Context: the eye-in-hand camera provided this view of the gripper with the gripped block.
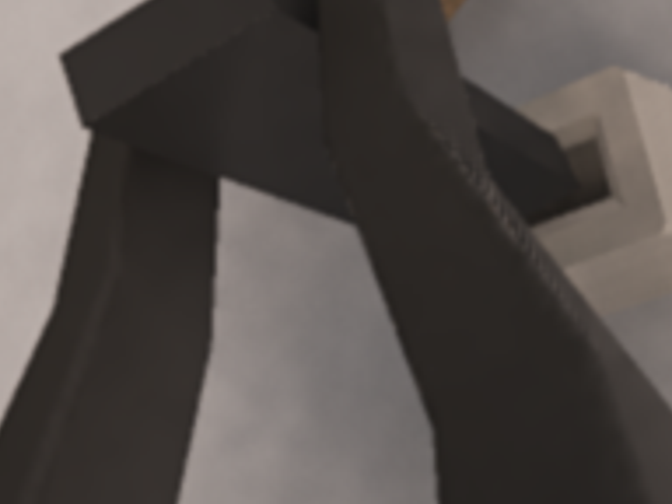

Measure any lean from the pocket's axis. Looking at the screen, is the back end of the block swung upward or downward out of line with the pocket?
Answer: upward

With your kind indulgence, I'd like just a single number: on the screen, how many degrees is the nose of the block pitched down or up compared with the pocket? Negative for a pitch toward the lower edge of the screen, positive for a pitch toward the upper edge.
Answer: -5°

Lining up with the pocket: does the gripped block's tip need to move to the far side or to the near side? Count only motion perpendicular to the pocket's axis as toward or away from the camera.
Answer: far side

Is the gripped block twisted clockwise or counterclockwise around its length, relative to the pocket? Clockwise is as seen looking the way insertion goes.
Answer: counterclockwise

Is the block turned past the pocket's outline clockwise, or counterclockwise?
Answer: counterclockwise

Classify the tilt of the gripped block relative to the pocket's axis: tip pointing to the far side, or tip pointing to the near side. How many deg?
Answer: far side, 10 degrees

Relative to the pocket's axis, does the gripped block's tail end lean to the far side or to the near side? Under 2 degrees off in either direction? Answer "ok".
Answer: near side

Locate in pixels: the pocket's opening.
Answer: (527, 190)

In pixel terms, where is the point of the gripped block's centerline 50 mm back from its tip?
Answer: (293, 96)

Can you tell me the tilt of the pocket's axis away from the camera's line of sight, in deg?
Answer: 31 degrees

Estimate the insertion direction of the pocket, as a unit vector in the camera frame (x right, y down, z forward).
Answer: [0.59, 0.20, 0.78]

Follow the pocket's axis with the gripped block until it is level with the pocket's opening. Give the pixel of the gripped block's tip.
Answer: (531, 205)

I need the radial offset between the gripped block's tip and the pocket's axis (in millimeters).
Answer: 1.9 mm
